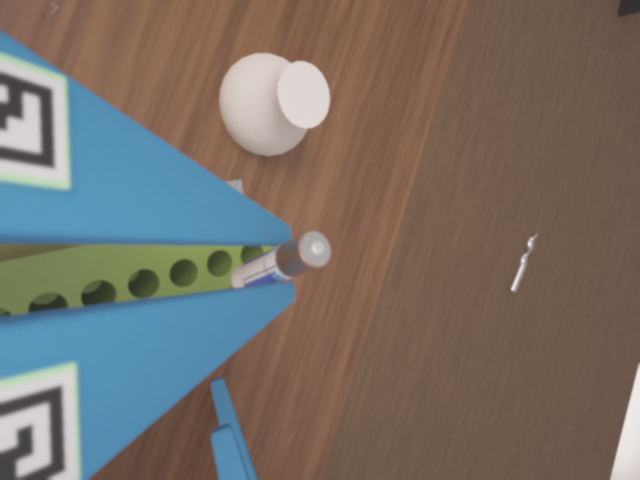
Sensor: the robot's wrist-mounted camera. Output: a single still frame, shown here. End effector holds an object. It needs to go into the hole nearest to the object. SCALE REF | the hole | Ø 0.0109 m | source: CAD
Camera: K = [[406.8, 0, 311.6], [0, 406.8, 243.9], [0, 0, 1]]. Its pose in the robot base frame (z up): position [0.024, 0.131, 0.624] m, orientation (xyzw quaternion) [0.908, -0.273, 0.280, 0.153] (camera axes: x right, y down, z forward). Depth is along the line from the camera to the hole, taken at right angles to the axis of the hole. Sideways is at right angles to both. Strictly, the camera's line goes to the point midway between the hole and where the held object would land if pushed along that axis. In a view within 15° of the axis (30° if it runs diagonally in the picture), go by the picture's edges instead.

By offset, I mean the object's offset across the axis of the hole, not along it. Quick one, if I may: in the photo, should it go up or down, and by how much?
Up, 2.0 mm

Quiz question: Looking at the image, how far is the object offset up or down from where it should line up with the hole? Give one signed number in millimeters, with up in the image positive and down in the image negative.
-2.0 mm

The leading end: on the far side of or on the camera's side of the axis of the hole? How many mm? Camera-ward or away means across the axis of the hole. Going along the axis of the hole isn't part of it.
0.1 mm to the camera's side

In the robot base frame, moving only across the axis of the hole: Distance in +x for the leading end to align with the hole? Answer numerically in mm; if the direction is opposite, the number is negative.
1.7

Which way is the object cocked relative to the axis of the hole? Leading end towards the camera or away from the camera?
away

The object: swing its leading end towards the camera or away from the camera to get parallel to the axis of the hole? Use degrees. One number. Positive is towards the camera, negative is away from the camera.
9

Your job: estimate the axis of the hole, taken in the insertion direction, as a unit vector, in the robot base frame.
[0.00, 0.00, -1.00]

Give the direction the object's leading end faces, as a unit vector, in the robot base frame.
[-0.21, -0.31, -0.93]

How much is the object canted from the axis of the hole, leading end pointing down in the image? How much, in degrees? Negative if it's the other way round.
20

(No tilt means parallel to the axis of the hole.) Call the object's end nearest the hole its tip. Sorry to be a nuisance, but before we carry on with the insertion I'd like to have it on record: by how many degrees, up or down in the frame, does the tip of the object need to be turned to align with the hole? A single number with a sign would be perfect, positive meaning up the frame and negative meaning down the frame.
+20°

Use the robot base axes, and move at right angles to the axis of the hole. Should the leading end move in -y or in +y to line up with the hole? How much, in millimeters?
1.0 mm +y

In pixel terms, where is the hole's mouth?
(219, 263)

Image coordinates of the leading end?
(244, 279)

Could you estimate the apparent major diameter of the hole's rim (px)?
28

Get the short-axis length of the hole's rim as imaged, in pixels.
25

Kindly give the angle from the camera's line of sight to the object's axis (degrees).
28

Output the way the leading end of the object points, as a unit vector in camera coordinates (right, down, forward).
[-0.57, 0.26, 0.78]

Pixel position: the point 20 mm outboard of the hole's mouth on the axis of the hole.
(242, 272)

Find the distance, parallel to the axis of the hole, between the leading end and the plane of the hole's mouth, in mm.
23.3 mm

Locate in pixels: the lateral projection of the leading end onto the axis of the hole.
(246, 274)

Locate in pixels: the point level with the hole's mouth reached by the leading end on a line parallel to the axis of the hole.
(217, 268)

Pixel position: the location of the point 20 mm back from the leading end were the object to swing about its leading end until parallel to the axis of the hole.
(274, 291)

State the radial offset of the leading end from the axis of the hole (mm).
2.0
